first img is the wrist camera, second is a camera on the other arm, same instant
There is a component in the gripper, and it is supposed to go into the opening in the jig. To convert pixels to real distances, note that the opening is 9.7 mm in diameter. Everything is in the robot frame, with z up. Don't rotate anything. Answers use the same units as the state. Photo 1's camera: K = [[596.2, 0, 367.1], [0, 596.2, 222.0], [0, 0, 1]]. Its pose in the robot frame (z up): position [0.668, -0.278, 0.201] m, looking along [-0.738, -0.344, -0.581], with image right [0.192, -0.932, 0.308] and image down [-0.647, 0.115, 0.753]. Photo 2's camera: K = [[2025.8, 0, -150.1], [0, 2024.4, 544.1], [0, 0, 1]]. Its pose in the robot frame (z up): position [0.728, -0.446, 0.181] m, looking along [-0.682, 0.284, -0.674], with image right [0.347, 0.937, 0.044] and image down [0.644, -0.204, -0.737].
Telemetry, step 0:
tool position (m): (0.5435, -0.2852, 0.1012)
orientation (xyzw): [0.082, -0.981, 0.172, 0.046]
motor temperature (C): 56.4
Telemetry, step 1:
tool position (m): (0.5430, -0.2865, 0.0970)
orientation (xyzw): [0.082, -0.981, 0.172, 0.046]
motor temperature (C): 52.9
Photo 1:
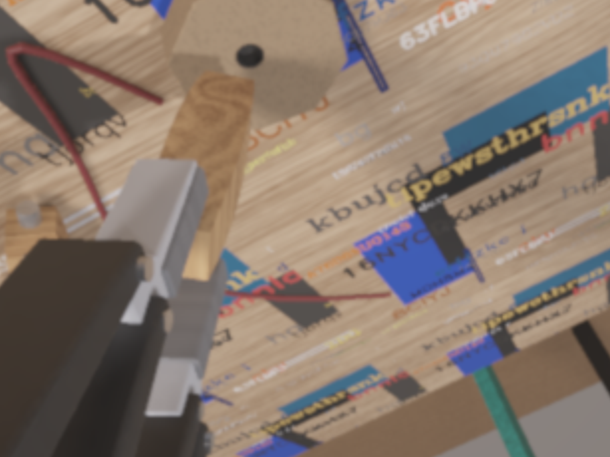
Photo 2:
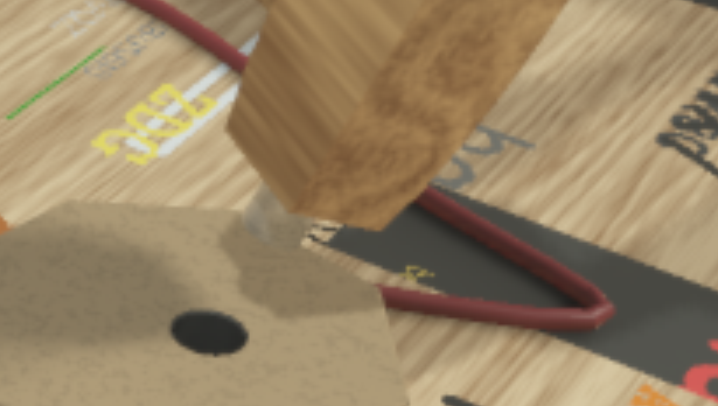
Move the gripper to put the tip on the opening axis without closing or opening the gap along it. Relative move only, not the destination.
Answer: (0.0027, -0.0081, 0.0000)

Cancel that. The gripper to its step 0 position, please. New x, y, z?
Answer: (0.5435, -0.2852, 0.1012)
